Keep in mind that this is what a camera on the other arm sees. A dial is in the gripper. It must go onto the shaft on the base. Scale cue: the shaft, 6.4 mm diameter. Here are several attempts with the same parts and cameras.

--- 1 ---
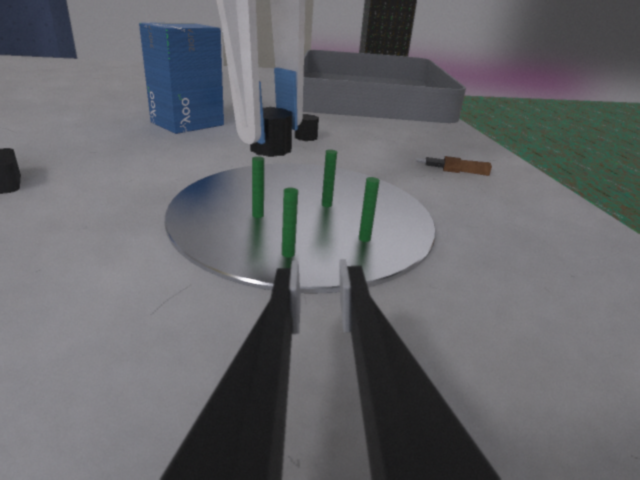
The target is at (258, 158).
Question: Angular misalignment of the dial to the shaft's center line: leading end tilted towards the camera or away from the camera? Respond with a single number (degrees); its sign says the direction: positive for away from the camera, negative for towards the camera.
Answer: 2

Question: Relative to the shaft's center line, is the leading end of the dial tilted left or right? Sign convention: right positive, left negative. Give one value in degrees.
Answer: 1

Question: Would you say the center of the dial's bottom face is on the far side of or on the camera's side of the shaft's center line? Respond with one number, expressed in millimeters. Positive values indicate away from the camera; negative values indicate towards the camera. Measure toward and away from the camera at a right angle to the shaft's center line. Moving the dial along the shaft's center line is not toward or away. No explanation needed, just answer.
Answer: -6.1

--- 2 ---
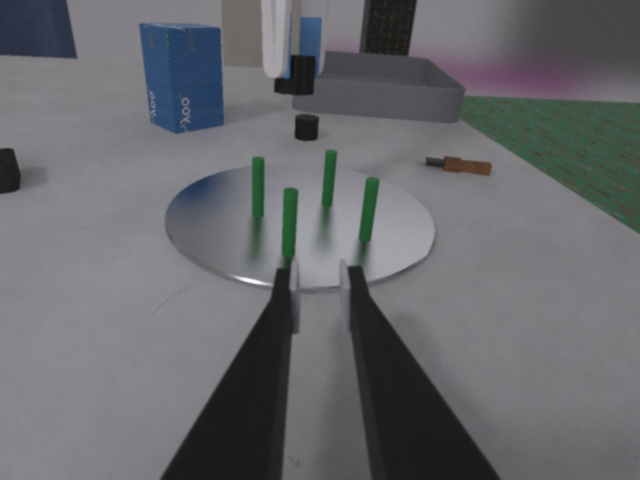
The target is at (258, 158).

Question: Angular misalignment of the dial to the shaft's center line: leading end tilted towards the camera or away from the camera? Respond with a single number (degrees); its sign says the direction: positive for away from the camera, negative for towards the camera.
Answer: -5

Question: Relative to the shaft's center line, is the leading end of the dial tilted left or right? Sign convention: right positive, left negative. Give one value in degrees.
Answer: 0

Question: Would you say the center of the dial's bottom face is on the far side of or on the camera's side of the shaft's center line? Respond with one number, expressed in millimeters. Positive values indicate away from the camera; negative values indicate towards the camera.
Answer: 16.6

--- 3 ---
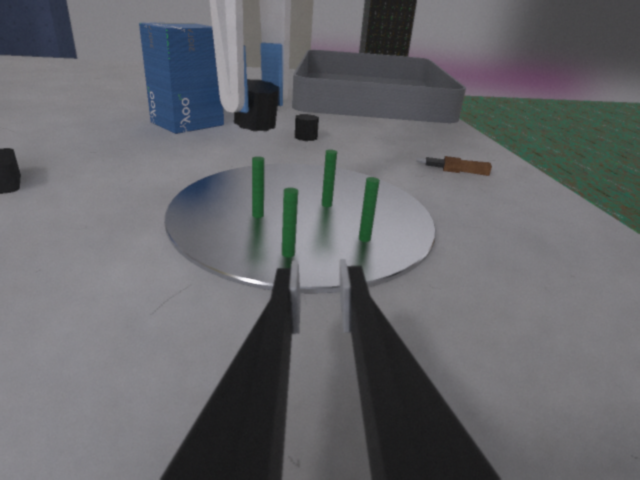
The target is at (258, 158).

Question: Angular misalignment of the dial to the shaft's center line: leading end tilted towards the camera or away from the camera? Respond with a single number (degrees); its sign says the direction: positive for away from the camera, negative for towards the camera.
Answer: 6

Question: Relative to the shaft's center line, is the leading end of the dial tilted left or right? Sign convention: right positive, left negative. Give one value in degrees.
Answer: -4

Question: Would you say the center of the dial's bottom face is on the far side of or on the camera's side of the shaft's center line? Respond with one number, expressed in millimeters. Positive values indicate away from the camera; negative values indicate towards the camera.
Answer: -1.4

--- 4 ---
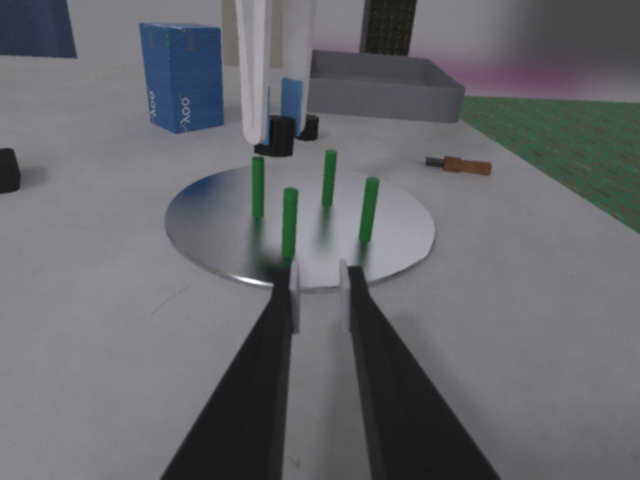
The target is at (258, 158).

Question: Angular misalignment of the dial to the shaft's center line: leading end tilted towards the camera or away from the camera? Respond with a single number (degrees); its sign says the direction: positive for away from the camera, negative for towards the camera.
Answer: -7

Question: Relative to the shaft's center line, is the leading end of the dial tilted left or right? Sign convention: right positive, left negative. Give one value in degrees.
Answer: -2

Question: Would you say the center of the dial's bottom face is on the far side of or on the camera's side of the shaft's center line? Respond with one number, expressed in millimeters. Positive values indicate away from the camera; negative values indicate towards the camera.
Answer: 4.8

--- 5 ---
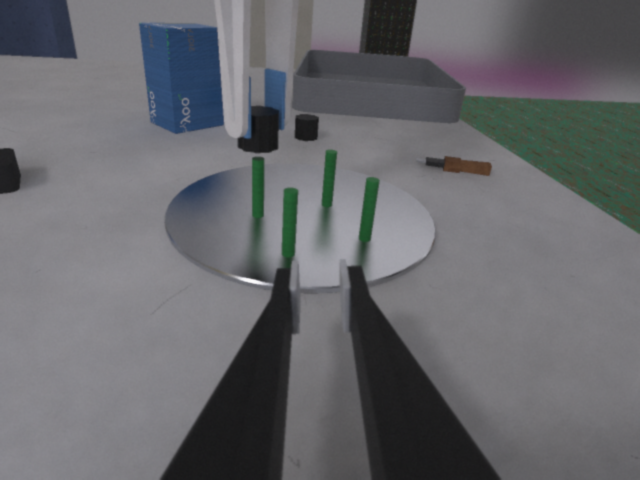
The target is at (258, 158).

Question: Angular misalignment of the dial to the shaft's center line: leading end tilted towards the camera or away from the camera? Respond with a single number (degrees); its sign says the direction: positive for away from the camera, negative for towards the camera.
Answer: 0

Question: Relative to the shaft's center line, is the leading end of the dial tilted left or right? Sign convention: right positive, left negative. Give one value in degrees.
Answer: 0

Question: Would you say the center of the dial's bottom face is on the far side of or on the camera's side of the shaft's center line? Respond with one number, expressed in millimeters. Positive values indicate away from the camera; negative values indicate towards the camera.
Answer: 0.0

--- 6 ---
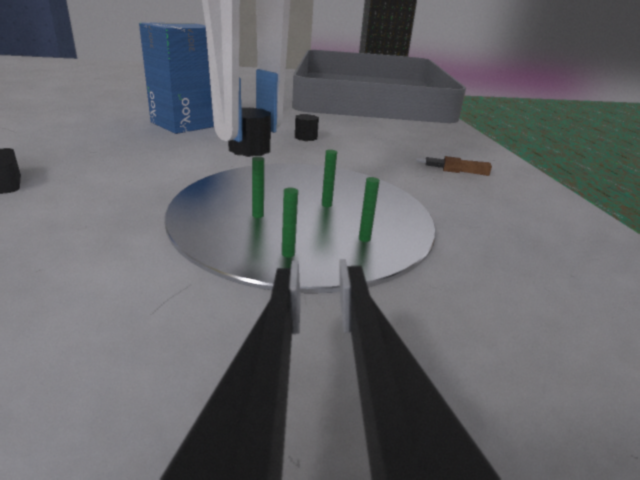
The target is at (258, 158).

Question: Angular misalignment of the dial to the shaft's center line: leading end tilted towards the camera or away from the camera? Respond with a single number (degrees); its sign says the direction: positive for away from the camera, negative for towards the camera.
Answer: 0

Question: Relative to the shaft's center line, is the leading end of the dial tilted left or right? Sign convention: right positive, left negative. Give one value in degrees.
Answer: 0

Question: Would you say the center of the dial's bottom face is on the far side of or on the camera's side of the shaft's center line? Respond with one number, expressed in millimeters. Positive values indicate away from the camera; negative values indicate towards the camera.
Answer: -6.6

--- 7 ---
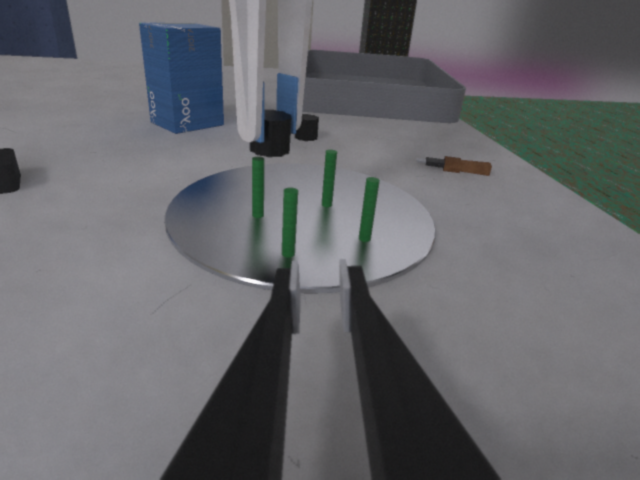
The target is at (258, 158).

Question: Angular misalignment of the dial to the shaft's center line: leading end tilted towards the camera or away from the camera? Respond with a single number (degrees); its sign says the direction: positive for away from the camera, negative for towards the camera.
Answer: 1

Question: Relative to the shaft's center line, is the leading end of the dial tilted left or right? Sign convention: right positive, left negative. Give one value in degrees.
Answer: -1

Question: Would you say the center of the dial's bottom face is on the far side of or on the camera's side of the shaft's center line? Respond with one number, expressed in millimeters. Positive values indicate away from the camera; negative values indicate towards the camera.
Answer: 1.3

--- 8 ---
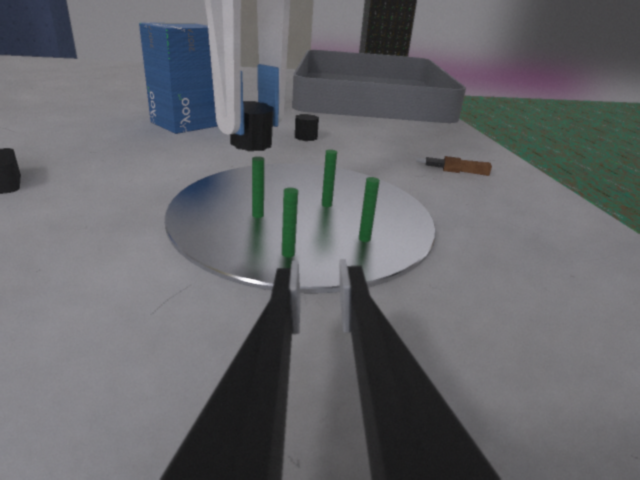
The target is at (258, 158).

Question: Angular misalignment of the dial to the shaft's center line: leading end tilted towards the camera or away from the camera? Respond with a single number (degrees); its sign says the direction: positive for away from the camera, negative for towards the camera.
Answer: 4

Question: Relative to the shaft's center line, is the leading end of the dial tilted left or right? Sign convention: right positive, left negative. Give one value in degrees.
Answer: -2

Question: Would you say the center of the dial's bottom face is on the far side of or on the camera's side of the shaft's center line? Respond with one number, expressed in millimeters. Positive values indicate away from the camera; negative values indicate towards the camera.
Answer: -2.8
